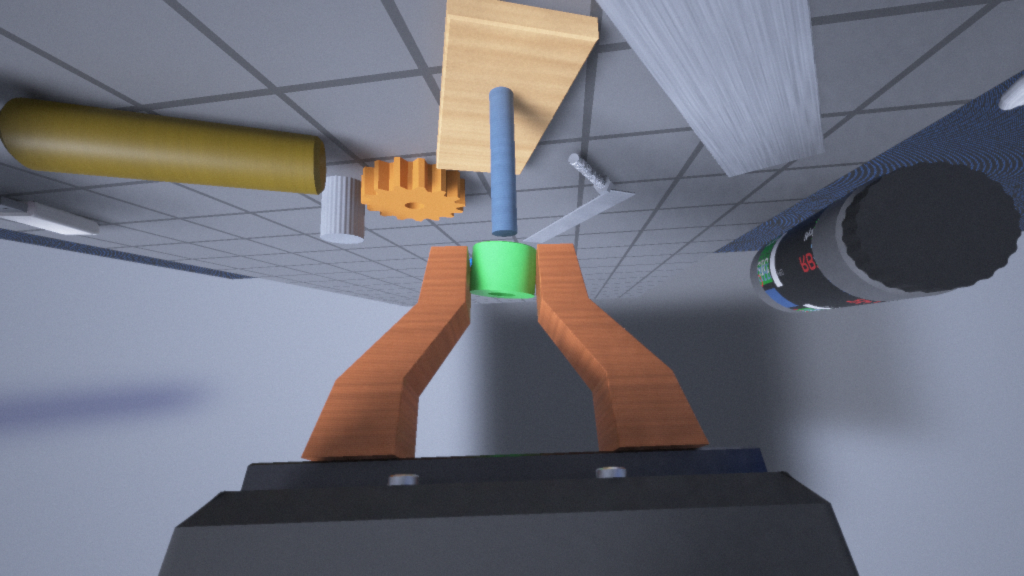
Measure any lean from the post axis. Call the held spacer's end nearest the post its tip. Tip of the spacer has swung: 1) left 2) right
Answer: 2
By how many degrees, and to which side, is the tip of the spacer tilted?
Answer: 5° to the right
